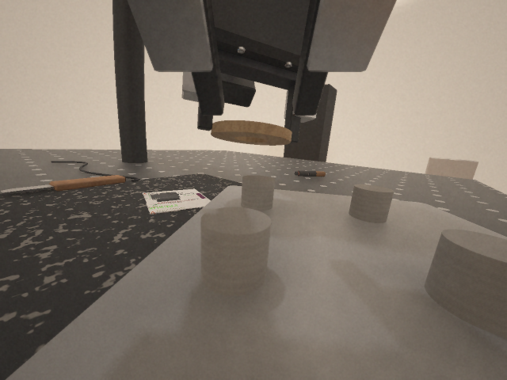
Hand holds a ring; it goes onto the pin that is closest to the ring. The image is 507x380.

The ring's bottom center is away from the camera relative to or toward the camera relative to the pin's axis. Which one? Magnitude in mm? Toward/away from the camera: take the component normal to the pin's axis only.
Hard to tell from this view: somewhere between 10.0 mm toward and 8.0 mm away. A closer look or another angle would help.

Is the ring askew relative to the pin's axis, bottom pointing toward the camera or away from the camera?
Toward

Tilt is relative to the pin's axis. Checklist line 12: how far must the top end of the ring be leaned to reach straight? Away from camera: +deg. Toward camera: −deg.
-8°
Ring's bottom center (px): (251, 139)
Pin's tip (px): (258, 178)
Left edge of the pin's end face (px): (242, 177)
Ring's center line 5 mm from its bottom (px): (251, 133)
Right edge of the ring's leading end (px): (290, 143)
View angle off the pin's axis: 80°
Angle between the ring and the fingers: 0°
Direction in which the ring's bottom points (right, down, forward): [-0.09, 0.99, 0.12]
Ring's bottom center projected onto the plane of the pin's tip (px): (248, 176)
